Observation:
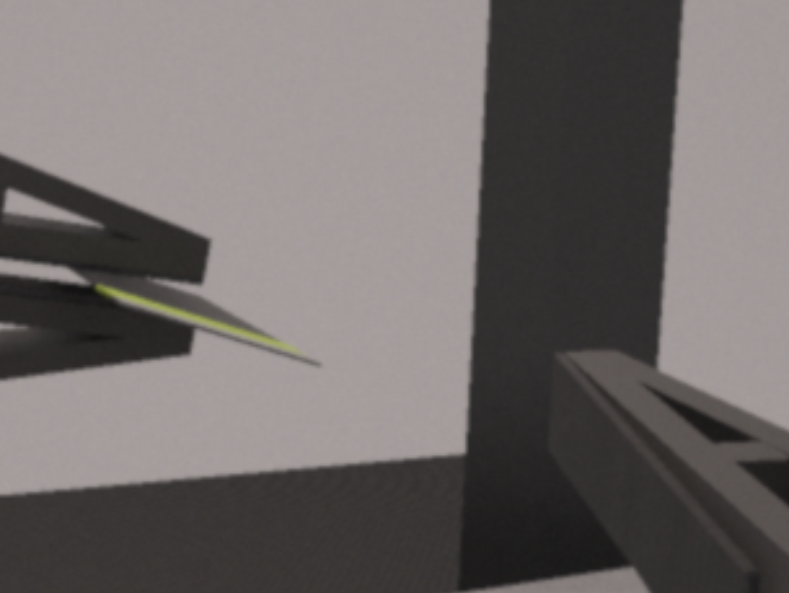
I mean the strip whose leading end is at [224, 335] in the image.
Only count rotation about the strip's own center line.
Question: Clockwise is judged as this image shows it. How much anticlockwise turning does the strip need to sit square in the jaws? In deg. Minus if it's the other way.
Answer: 10

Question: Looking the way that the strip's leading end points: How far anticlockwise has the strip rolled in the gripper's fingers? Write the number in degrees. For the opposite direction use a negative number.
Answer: 10

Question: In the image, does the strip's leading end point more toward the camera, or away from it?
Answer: Toward

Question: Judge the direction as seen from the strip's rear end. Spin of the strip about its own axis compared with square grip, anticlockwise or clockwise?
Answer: Anticlockwise

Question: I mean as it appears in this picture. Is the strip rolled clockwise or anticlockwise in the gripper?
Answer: Clockwise
